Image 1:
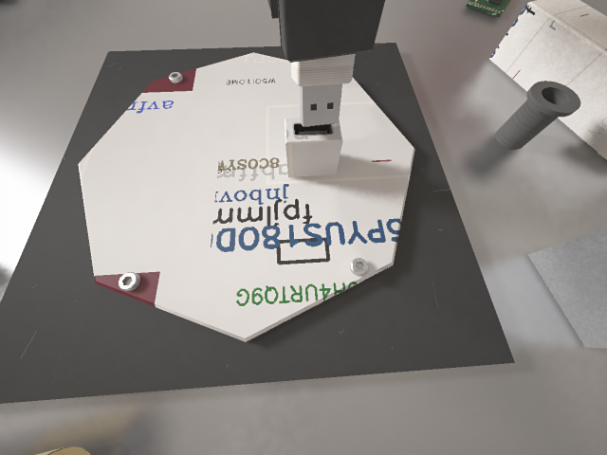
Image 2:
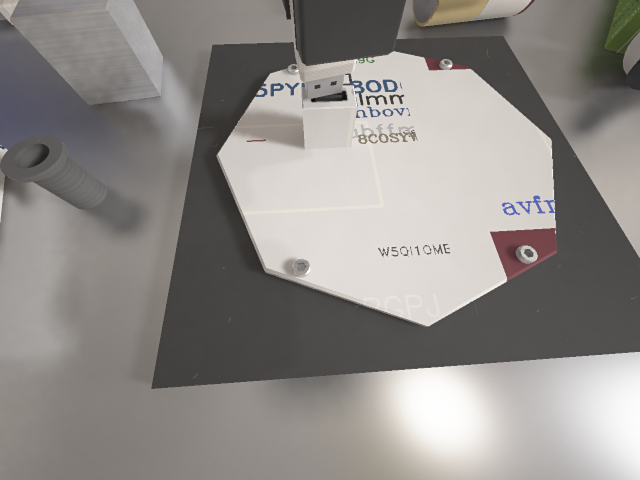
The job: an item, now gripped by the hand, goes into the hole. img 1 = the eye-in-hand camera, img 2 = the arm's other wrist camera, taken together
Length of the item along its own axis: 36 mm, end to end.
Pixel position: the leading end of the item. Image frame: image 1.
(319, 122)

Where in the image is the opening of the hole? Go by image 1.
(312, 128)

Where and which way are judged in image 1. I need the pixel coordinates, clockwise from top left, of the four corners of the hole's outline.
(293, 123), (330, 122), (332, 133), (294, 135)

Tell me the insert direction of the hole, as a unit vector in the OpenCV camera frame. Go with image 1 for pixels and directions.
[-0.01, 0.40, 0.92]

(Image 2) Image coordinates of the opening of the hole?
(328, 96)

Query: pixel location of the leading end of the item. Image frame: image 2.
(323, 89)

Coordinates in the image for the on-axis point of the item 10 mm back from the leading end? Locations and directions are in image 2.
(324, 68)

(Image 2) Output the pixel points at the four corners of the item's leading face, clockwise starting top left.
(304, 87), (339, 80), (342, 92), (307, 99)

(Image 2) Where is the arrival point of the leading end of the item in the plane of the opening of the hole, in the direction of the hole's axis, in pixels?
(323, 96)

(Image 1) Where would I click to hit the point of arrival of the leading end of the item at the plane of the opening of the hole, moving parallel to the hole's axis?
(318, 128)

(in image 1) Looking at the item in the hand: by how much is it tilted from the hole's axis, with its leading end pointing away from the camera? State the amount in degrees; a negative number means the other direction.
-21

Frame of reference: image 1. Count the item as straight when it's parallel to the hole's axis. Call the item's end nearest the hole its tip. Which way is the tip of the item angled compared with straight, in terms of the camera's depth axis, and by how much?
Toward the camera, 21°

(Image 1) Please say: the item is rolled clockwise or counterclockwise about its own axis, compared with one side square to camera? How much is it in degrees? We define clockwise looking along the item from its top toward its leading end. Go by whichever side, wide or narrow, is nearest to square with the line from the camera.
17° counterclockwise

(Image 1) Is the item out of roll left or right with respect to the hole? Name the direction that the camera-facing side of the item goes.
Right

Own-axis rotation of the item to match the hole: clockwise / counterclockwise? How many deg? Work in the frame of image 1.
9° clockwise
